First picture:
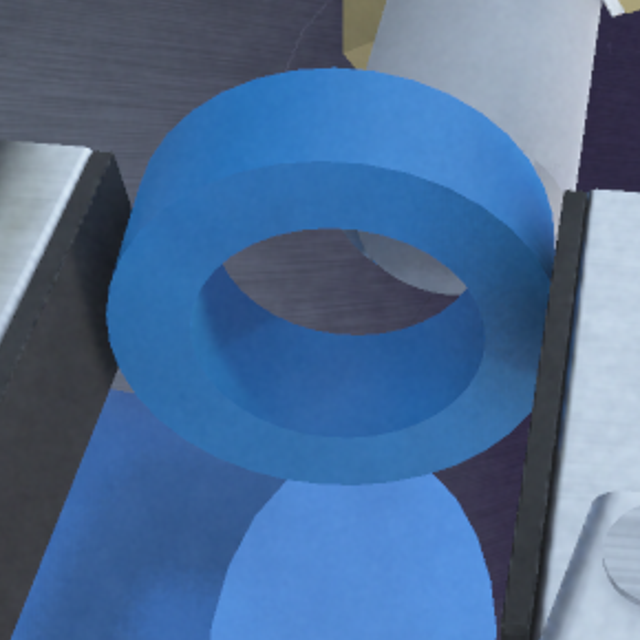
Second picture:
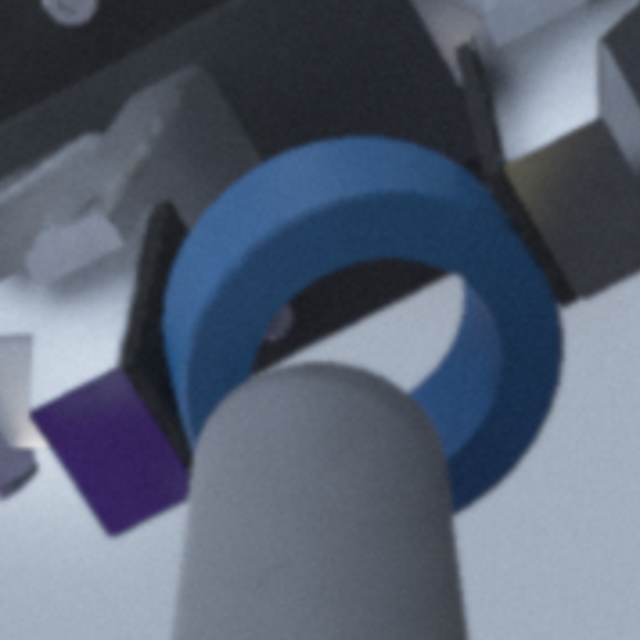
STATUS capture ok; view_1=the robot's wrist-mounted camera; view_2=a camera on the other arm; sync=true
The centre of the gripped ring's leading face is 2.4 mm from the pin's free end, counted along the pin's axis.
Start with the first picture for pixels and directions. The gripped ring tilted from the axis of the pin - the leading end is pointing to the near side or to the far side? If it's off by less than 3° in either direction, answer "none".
far side
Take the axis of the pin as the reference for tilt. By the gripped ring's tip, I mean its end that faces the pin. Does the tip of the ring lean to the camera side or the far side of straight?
It leans to the far side, by 10°.
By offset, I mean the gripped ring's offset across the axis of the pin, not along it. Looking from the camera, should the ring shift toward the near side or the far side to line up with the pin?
Far side
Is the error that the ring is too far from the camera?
No
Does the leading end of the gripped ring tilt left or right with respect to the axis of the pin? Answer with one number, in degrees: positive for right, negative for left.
-6
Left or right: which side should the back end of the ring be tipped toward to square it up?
Left
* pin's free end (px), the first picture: [445, 237]
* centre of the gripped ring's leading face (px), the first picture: [350, 238]
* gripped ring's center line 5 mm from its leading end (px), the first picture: [344, 296]
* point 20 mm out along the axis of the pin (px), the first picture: [382, 528]
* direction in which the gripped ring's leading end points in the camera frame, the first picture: [-0.10, -0.66, 0.74]
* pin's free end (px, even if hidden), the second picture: [320, 458]
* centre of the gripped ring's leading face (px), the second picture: [377, 374]
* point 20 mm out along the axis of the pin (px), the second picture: [320, 309]
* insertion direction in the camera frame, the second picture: [0.00, 0.23, -0.97]
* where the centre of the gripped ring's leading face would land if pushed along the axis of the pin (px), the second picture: [378, 394]
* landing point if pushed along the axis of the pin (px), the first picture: [359, 208]
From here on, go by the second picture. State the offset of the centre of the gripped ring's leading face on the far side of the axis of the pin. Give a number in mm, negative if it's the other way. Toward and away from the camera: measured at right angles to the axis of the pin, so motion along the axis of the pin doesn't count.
-4.0
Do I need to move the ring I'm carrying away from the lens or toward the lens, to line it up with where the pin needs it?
I need to move it away from the lens.
